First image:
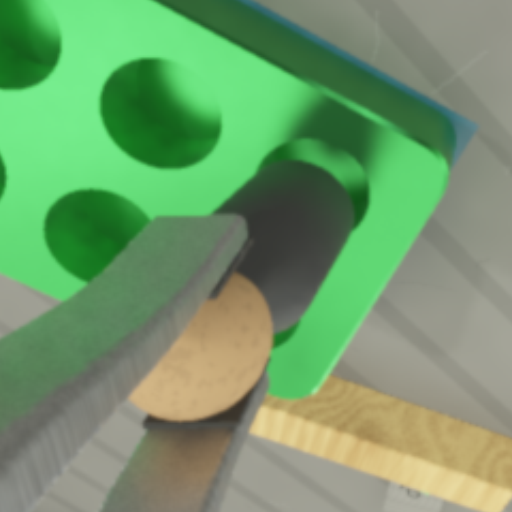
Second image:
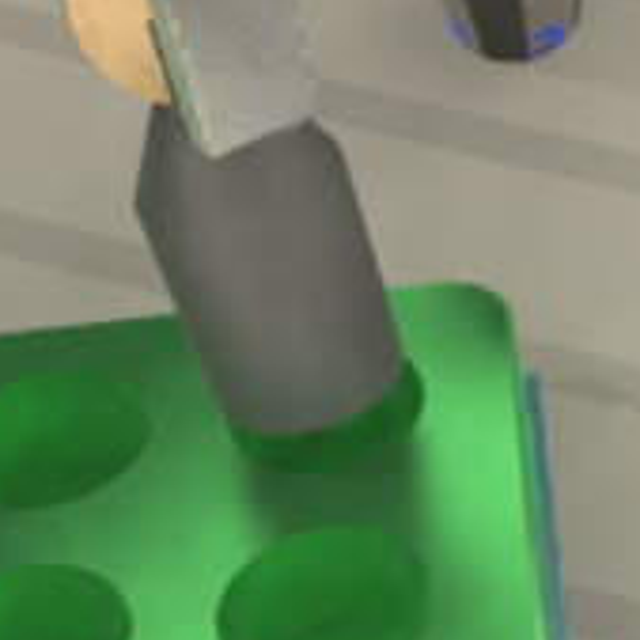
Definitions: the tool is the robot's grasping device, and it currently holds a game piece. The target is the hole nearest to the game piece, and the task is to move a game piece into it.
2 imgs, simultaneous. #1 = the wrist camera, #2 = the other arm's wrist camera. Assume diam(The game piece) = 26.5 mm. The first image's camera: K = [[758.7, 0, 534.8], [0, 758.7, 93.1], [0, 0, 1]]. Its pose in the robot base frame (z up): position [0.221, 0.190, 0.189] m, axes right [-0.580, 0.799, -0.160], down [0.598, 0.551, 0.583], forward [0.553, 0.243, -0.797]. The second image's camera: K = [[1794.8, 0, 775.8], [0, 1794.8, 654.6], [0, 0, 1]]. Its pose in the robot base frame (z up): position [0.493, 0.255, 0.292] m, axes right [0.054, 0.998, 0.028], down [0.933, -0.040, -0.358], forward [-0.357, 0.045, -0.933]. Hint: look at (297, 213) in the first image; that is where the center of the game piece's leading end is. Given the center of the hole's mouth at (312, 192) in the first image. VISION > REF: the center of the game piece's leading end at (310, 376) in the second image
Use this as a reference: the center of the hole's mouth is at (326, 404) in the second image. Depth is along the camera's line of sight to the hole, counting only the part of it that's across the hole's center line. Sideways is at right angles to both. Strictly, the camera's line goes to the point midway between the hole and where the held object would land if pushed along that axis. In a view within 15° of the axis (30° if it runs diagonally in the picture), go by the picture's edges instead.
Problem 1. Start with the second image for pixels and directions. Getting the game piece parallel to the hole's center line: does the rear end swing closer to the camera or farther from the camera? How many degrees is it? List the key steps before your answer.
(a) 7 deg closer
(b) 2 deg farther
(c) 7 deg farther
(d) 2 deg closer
Leading end at (310, 376)
30 mm back along its center line: (240, 182)
If it were straight, that would be at (256, 194)
The difference has a component of 16.8 px farther from the camera
At about 4.73 px/mm, that's 16.8 / 4.73 = 3.6 mm
Its rear end leans asin(3.6 / 30) = 7° that way, so its leading end points closer to the camera
Answer: a
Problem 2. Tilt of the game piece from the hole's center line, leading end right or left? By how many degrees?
3 deg right
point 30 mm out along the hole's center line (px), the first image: (271, 262)
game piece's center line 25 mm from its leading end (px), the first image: (258, 261)
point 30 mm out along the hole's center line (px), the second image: (275, 230)
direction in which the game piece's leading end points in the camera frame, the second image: [0.11, 0.70, 0.71]
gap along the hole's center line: 7.3 mm
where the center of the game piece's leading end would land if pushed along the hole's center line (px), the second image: (322, 416)
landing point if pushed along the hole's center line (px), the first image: (305, 198)
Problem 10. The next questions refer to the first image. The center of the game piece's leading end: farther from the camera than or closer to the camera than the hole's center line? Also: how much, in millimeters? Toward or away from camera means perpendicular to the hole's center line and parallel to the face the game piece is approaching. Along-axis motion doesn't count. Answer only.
2.3 mm farther
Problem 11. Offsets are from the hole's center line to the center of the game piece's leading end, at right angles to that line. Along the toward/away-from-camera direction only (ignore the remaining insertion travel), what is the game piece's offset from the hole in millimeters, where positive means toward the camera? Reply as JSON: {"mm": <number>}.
{"mm": -2.3}
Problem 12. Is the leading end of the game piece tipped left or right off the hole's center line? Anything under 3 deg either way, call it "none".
right
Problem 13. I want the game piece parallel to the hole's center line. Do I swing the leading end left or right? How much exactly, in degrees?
4 deg left
